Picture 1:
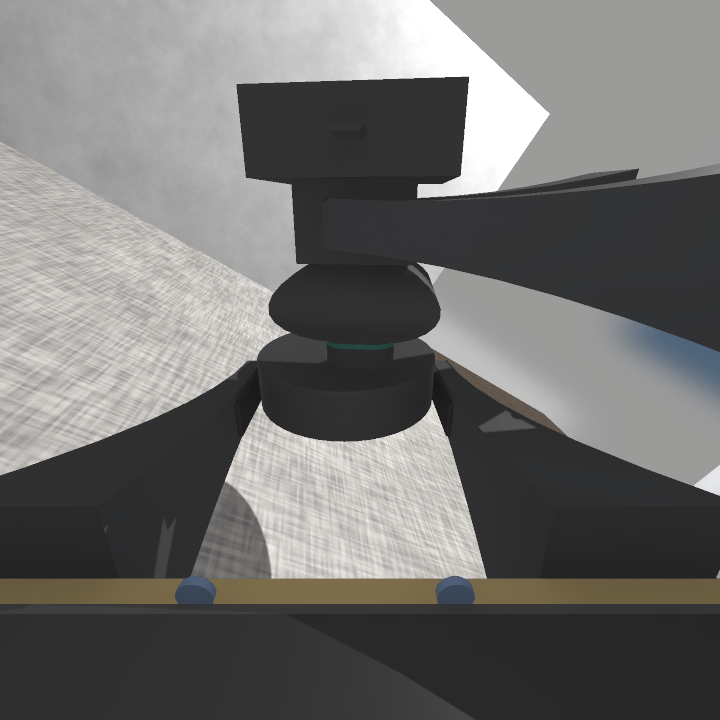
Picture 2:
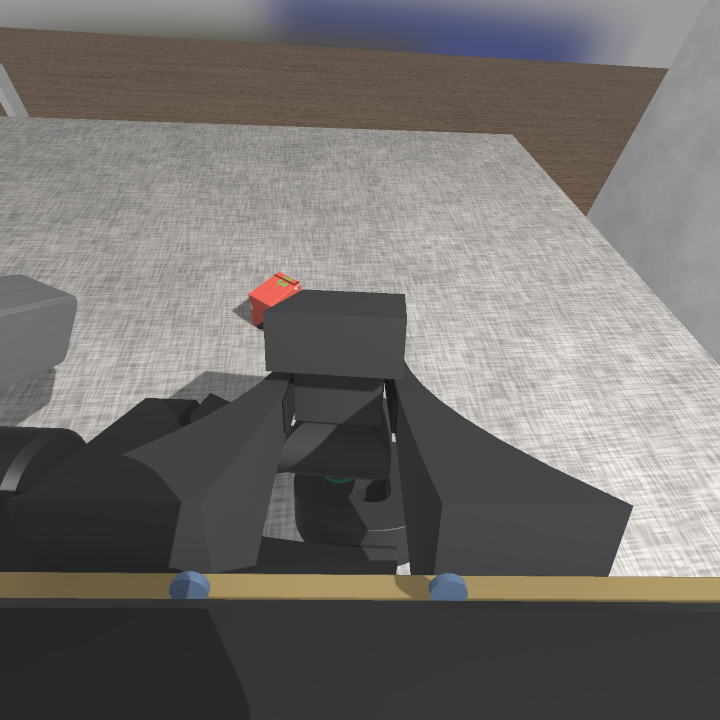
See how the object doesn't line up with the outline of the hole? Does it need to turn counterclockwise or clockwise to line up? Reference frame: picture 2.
counterclockwise
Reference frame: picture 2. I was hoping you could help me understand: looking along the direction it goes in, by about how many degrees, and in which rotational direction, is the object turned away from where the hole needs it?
6° clockwise
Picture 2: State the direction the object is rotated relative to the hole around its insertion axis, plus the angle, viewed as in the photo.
clockwise, 6°
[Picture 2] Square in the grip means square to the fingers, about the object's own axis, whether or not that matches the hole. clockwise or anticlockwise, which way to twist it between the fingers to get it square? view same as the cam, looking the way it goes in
anticlockwise
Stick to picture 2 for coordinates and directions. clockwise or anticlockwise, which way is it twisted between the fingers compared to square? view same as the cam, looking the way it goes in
clockwise
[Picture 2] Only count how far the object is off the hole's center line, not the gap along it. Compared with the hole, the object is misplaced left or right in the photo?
Left
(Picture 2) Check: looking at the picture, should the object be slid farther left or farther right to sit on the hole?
Farther right
